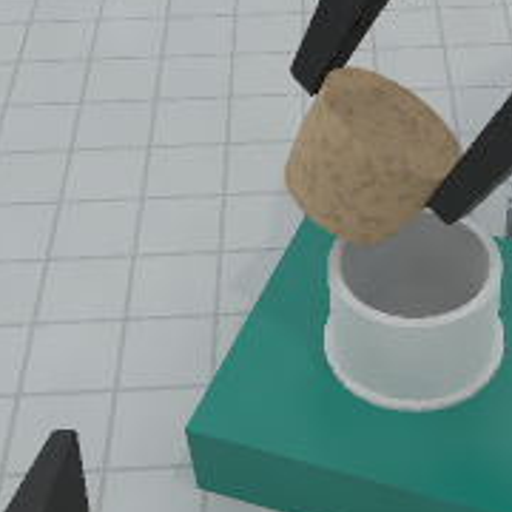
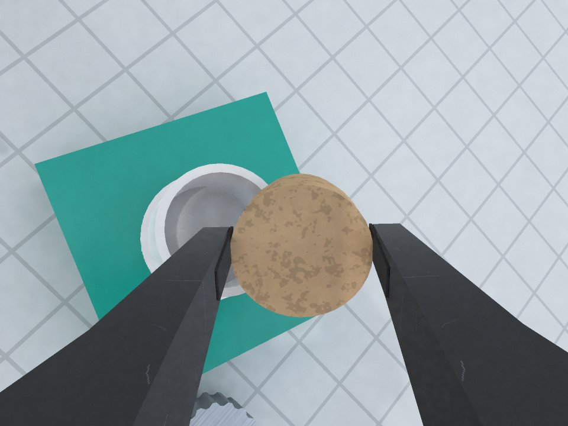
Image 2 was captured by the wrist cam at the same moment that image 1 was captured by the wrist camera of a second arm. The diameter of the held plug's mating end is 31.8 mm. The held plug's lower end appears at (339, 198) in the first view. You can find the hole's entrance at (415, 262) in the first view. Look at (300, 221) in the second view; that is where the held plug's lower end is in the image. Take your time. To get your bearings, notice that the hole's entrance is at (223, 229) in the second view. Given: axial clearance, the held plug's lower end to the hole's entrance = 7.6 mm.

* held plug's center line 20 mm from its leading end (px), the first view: (388, 131)
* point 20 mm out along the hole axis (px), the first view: (415, 192)
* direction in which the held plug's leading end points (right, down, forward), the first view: [-0.53, 0.67, 0.52]
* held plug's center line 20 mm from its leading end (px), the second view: (301, 249)
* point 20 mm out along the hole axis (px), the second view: (242, 221)
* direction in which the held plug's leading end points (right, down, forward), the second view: [0.02, -0.31, 0.95]
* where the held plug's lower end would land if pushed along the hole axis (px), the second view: (291, 224)
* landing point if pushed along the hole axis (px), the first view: (341, 224)

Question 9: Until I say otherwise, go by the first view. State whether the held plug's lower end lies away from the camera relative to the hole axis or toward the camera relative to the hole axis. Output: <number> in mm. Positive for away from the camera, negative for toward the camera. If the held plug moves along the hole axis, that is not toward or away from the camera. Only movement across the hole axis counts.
12.3

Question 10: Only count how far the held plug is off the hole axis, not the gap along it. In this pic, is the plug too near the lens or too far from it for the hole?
Too far

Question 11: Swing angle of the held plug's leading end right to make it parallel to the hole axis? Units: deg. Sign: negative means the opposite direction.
32

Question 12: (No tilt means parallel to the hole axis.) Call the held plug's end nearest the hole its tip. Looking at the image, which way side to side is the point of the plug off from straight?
Left

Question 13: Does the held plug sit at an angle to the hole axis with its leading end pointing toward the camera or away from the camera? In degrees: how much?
toward, 7°

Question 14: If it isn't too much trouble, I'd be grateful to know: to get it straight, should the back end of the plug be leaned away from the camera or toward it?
Toward

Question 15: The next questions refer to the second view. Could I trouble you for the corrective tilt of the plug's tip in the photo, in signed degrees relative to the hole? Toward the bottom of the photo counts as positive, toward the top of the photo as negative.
+17°

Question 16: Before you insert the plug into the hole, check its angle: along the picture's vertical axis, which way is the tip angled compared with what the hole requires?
Up
